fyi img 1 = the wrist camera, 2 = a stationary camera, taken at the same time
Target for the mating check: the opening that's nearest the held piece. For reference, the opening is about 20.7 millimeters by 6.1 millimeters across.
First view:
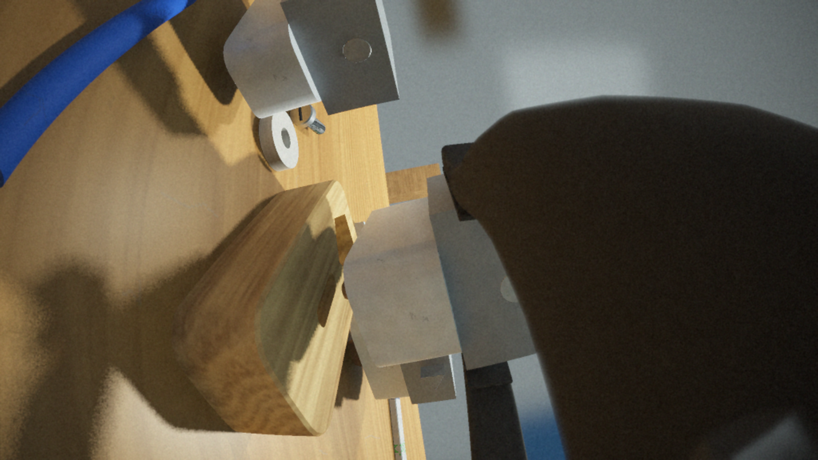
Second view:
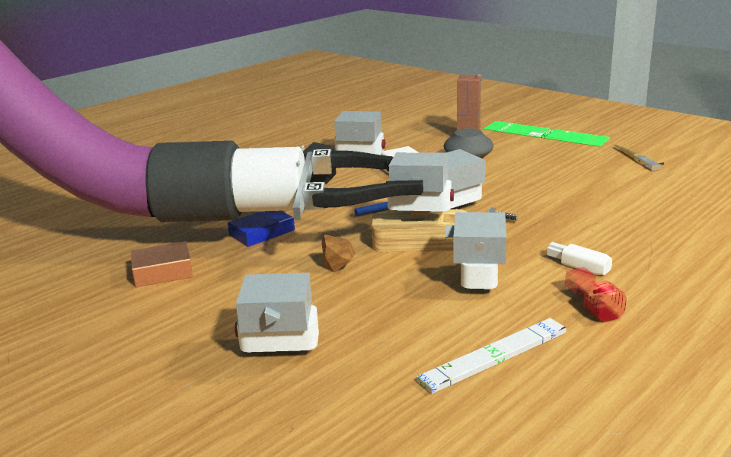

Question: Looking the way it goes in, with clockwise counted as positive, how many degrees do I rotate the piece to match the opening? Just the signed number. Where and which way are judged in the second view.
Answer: -8

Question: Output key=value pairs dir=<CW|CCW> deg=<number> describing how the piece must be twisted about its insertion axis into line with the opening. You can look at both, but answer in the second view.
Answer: dir=CCW deg=8

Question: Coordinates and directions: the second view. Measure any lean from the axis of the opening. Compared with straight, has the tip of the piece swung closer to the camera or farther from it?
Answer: closer

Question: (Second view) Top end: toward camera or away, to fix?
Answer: toward

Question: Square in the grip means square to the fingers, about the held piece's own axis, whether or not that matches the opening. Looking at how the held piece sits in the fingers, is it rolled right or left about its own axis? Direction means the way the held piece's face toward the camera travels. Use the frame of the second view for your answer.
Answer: left
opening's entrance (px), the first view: (327, 298)
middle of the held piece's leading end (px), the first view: (348, 282)
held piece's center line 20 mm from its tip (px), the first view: (416, 267)
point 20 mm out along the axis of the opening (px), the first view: (399, 288)
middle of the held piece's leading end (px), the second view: (419, 214)
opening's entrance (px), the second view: (412, 219)
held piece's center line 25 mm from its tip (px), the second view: (419, 187)
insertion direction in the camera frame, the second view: [0.05, 0.90, 0.42]
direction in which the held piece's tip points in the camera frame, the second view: [0.05, 0.93, 0.36]
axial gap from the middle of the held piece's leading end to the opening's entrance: 5 mm
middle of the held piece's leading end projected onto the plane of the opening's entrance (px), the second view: (420, 219)
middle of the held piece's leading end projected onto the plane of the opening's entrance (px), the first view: (331, 284)

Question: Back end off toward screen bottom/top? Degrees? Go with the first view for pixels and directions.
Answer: Toward screen top, 3°

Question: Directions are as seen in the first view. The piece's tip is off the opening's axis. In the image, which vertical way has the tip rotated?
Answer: Down
